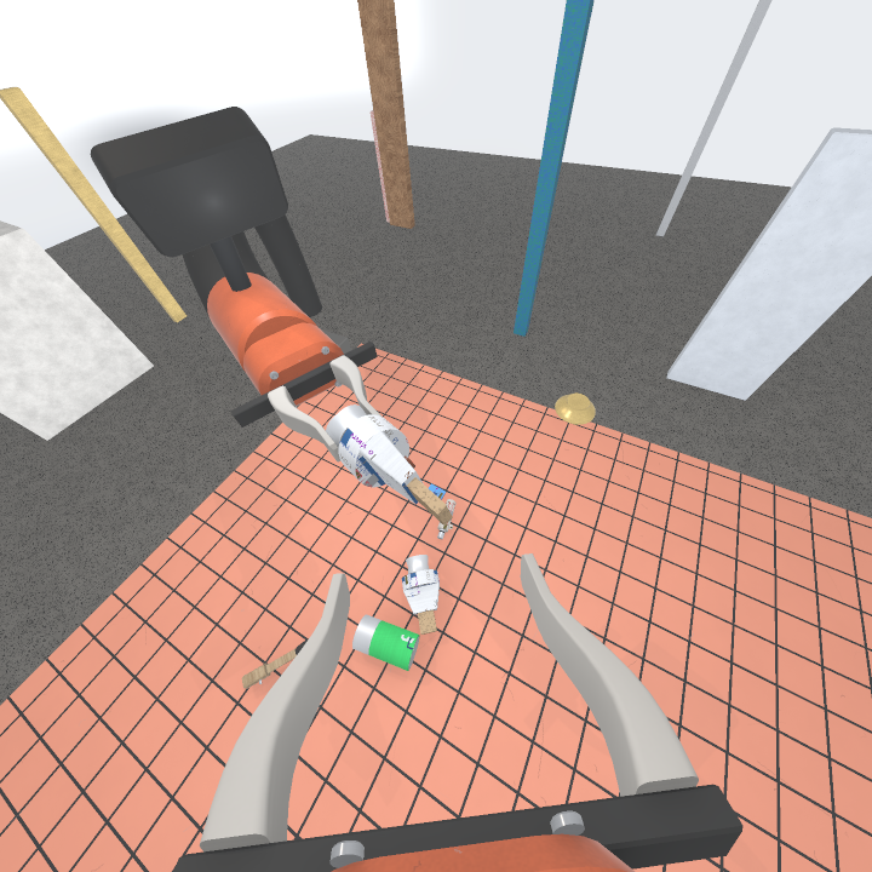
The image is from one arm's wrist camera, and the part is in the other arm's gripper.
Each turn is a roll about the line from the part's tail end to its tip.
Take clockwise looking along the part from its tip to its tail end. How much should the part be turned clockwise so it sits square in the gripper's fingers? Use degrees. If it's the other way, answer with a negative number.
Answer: 11
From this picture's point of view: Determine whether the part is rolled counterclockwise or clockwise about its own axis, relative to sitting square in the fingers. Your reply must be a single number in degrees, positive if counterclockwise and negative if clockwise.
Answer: 11
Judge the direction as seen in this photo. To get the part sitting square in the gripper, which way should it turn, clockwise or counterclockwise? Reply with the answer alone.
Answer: Clockwise
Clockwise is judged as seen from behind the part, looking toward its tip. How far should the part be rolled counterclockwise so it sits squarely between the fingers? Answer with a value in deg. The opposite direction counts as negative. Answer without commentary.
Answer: 11
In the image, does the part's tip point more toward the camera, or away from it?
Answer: Toward
